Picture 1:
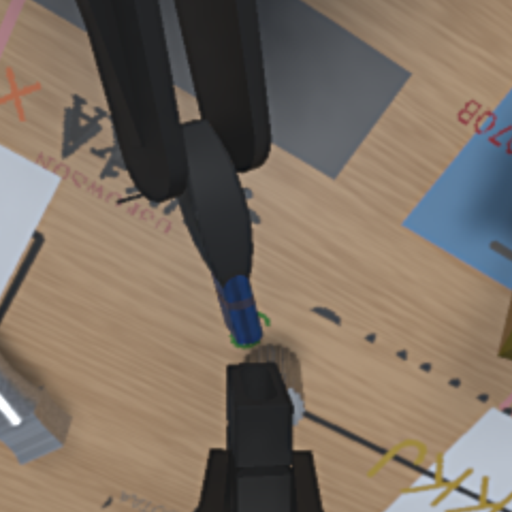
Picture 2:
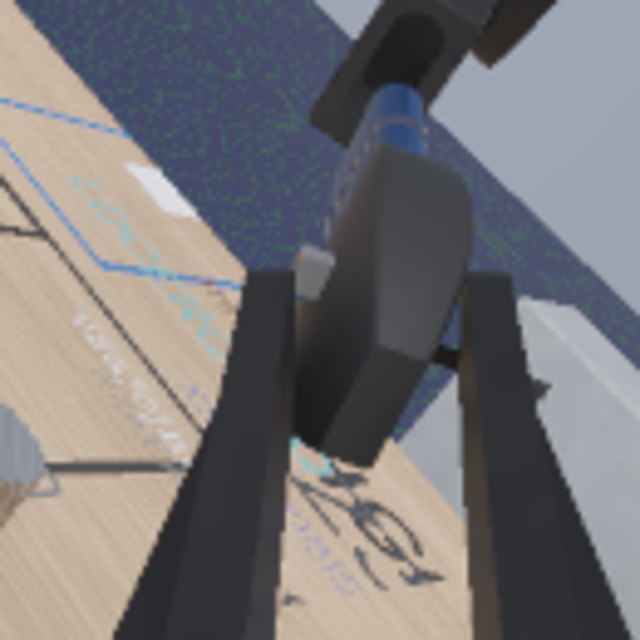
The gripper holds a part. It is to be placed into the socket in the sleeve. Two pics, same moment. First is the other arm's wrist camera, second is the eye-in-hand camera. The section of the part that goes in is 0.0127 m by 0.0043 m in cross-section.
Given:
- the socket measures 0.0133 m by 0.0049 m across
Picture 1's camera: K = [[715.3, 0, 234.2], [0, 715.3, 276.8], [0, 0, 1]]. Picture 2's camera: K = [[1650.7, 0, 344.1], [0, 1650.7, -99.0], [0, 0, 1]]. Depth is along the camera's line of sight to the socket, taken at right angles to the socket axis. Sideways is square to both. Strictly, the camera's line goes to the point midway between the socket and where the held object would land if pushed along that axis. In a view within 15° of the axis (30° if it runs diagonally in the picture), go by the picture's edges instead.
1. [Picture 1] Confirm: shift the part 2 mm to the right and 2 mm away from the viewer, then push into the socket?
No. That move goes the wrong way. Tilt the part's rear end 14 deg to the right, pivoting on its leading end. Twist it 7 deg clockwise, as seen from its rear end. Move the part 2 mm to the right and 2 mm toward the viewer. Then guide it straight in.
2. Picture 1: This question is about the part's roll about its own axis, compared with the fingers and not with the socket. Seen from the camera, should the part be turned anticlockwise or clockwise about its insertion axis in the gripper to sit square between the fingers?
Anticlockwise
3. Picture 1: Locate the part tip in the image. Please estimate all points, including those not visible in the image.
(244, 330)
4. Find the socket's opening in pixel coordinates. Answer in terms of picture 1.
(257, 382)
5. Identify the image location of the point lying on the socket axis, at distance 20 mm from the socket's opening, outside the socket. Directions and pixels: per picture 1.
(258, 256)
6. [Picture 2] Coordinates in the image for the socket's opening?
(392, 75)
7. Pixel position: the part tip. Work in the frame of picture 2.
(376, 144)
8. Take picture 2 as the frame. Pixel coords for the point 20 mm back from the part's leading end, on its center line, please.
(374, 290)
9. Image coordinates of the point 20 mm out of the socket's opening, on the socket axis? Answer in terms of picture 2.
(336, 173)
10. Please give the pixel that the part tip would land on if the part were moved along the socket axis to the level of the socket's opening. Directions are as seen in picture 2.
(396, 109)
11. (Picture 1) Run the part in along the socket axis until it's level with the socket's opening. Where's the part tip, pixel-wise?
(244, 376)
